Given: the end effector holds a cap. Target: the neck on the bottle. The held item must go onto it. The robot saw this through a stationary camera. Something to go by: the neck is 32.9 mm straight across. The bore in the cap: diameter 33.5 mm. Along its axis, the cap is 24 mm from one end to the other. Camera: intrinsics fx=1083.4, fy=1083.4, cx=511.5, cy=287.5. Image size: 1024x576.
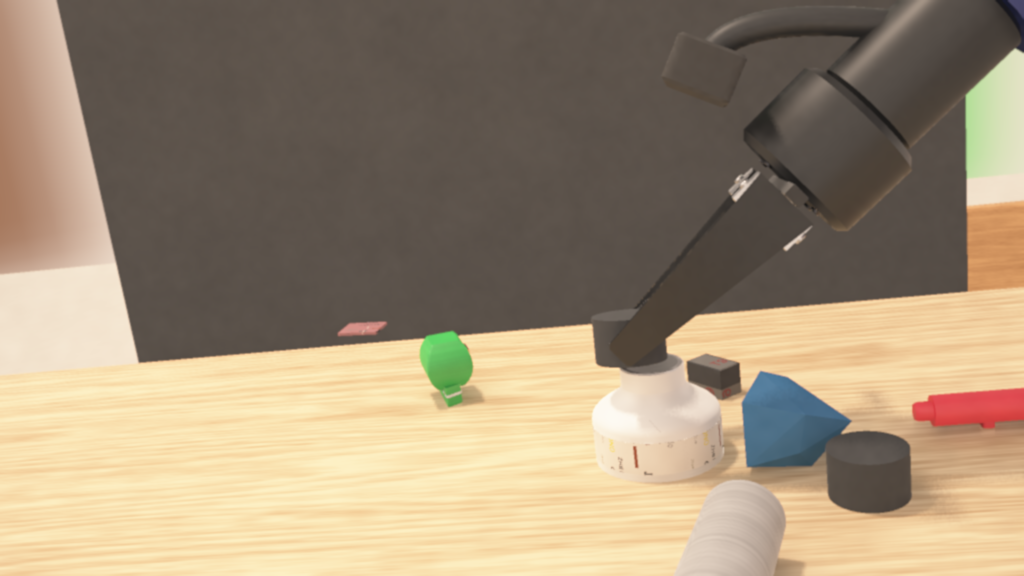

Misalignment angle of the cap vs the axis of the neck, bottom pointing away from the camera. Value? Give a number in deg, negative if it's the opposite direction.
-9

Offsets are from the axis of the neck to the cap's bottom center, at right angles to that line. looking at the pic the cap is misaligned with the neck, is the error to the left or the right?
to the left

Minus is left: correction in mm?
10 mm

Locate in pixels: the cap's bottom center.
[631, 360]

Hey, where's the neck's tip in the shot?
[651, 363]

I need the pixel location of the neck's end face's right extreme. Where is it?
[682, 360]

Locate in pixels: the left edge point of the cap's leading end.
[595, 363]

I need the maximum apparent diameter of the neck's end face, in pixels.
62 px

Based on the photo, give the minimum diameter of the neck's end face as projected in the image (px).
21 px

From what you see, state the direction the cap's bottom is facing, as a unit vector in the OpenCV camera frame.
[0.10, 0.99, 0.11]

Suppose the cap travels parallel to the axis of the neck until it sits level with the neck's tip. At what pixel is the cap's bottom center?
[632, 365]

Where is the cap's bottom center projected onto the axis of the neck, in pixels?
[650, 357]
